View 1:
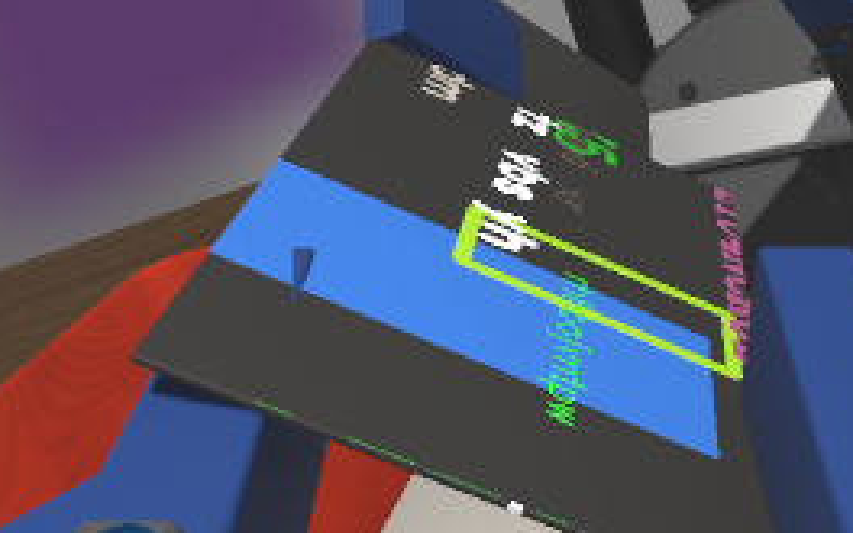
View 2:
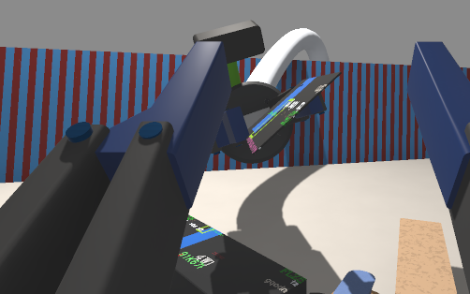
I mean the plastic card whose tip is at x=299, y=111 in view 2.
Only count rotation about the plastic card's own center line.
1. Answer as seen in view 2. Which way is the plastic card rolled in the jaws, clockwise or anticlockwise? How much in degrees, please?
23° anticlockwise

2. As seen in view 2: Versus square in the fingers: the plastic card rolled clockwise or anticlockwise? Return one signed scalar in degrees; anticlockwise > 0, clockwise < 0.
23

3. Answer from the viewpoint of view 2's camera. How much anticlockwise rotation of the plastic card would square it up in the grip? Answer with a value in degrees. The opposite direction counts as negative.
-23
